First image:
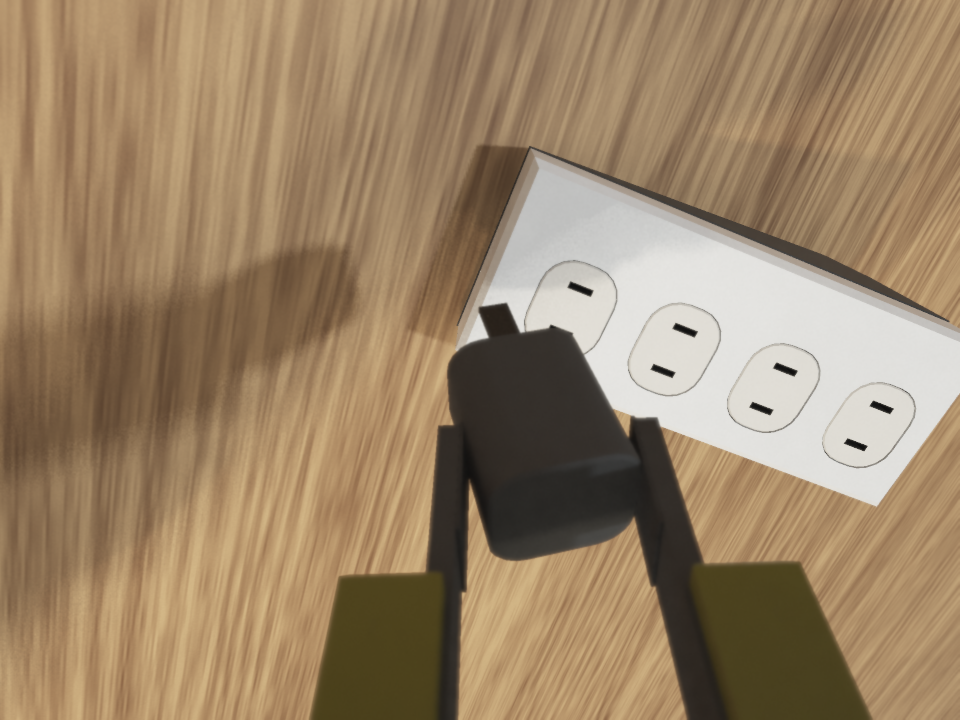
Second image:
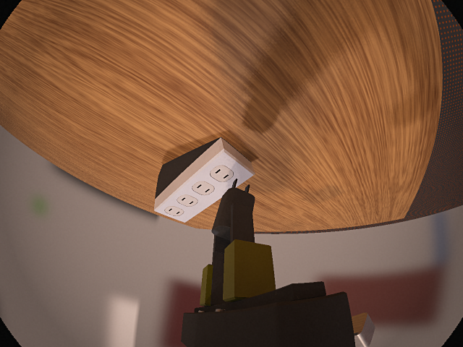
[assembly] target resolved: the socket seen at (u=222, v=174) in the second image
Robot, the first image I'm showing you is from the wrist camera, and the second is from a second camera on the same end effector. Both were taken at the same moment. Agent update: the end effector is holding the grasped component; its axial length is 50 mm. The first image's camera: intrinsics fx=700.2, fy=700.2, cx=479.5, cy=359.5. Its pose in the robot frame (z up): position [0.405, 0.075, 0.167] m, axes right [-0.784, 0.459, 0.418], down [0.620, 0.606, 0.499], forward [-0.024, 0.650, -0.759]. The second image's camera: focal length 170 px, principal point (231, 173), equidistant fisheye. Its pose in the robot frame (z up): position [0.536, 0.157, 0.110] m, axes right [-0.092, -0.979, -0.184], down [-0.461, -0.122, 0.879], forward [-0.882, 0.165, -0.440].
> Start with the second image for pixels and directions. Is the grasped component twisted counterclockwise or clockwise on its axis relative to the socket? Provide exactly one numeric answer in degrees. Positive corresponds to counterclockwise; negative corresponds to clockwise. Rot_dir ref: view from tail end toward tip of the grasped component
24.6
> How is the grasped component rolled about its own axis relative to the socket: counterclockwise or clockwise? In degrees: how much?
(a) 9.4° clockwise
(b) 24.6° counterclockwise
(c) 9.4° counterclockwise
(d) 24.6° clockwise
b
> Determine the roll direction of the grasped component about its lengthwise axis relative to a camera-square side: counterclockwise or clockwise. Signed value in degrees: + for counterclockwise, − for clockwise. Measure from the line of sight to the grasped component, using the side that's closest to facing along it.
-18.8
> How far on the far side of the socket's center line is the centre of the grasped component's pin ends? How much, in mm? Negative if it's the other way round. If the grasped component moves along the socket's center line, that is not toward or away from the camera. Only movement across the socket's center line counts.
-13.1
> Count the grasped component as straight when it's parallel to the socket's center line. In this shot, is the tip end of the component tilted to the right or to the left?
It's tilted to the right.
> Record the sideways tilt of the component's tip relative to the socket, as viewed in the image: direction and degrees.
Right, 23.6°
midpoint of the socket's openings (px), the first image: (570, 310)
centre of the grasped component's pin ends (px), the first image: (492, 329)
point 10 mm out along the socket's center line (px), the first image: (574, 323)
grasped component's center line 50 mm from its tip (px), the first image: (565, 511)
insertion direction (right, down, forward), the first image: [0.02, -0.38, 0.92]
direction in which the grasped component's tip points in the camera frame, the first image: [-0.23, -0.64, 0.73]
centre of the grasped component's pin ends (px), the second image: (241, 183)
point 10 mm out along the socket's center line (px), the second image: (223, 180)
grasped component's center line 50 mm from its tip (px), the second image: (229, 234)
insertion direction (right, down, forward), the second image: [-0.18, -0.70, 0.69]
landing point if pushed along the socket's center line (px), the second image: (235, 161)
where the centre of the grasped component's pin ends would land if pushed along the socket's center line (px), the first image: (492, 289)
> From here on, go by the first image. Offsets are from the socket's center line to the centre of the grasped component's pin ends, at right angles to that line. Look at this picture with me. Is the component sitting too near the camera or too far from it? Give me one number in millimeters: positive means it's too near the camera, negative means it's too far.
+9.5 mm
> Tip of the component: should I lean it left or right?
Right.
